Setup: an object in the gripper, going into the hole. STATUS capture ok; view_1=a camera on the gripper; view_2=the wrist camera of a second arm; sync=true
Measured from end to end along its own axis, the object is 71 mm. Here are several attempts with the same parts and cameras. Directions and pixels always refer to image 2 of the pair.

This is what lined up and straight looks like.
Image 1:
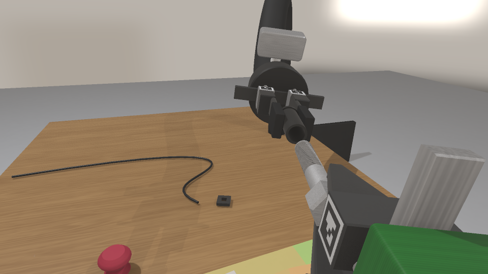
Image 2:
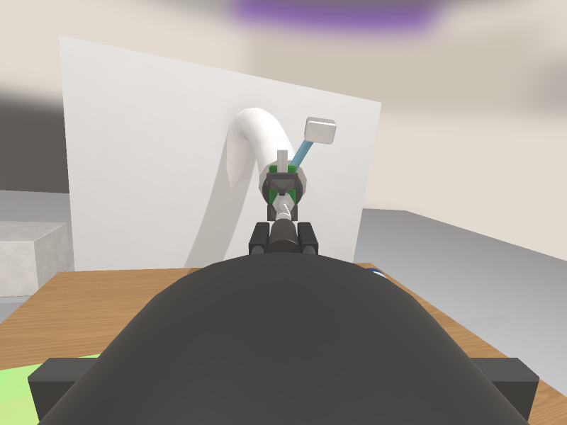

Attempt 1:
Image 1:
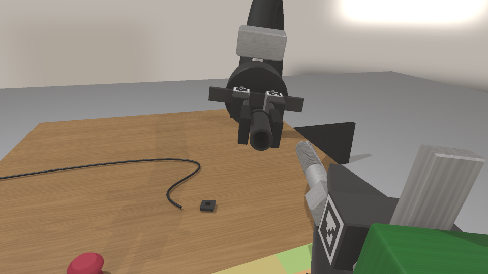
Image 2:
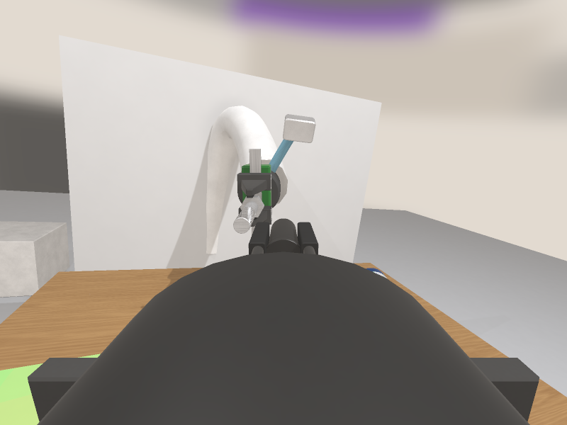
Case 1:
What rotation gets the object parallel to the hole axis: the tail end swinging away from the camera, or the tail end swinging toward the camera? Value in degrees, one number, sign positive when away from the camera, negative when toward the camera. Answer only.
0
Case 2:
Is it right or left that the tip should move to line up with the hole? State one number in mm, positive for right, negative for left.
28.0
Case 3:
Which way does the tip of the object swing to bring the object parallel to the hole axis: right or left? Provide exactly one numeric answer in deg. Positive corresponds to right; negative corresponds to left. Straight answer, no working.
0
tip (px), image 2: [241, 225]
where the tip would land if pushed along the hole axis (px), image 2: [239, 228]
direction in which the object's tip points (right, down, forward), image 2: [0.00, 0.23, -0.97]

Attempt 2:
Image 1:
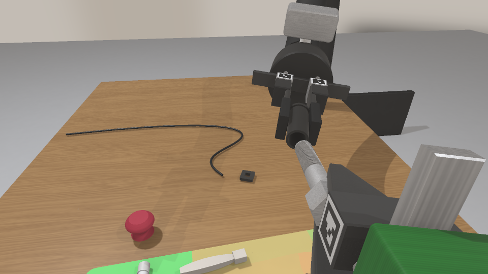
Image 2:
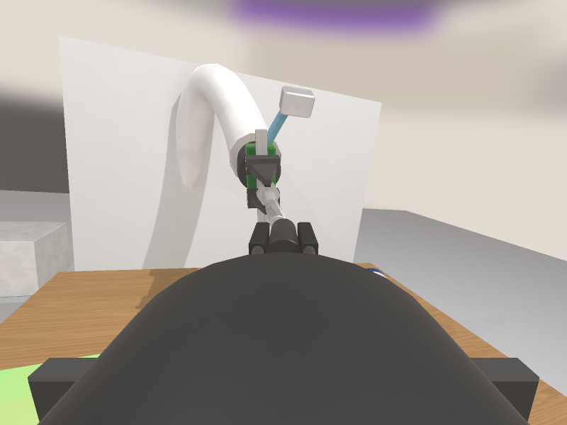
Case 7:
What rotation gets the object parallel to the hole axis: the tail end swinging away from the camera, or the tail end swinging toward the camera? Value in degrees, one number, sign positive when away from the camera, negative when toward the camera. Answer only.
9
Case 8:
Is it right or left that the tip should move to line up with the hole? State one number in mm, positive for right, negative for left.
3.8
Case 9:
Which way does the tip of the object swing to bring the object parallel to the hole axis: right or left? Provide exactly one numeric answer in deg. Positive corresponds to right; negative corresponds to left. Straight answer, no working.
-10
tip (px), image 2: [278, 223]
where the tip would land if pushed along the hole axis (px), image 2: [277, 228]
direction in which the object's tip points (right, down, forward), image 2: [0.16, 0.39, -0.91]

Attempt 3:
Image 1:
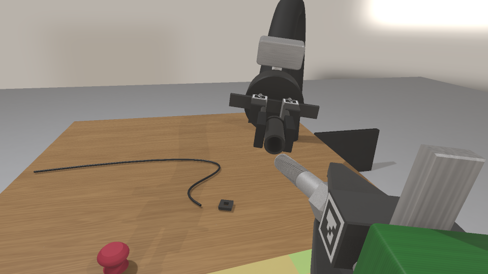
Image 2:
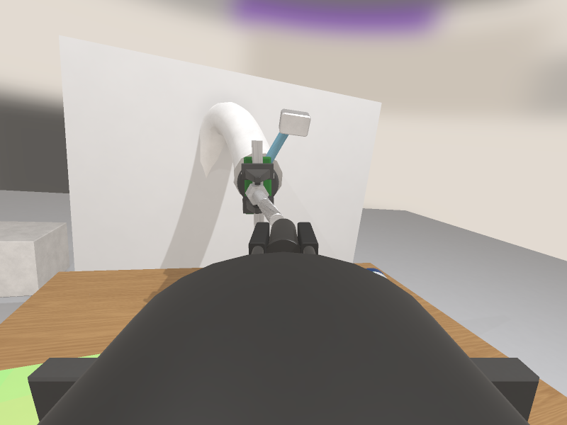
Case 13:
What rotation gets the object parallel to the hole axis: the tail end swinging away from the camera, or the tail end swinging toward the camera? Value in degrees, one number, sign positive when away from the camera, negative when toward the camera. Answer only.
9
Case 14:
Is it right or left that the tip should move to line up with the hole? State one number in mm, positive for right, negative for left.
4.9
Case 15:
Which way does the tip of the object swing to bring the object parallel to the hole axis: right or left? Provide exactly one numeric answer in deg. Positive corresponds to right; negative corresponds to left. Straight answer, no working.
-19
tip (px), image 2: [277, 220]
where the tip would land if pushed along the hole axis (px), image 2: [276, 231]
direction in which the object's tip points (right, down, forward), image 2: [0.32, 0.38, -0.87]

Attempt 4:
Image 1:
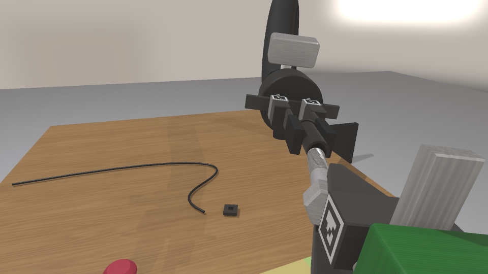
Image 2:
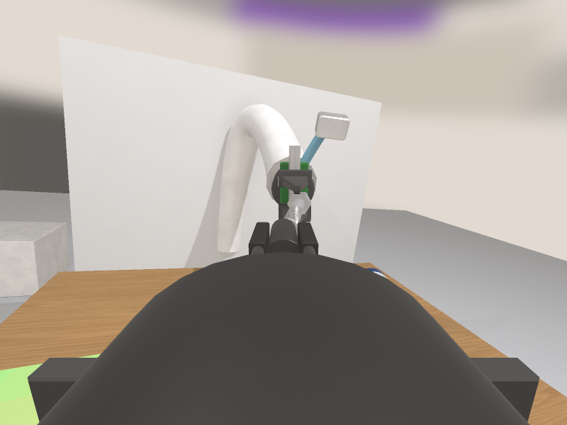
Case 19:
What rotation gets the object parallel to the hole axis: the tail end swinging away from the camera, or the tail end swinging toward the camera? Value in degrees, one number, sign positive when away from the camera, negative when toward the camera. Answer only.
3
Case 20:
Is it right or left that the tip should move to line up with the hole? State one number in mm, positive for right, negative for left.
-3.8
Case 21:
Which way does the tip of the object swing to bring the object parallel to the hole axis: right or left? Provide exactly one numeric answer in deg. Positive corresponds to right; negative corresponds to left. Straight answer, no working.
10
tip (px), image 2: [288, 226]
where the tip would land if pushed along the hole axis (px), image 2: [289, 230]
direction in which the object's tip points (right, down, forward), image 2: [-0.17, 0.29, -0.94]
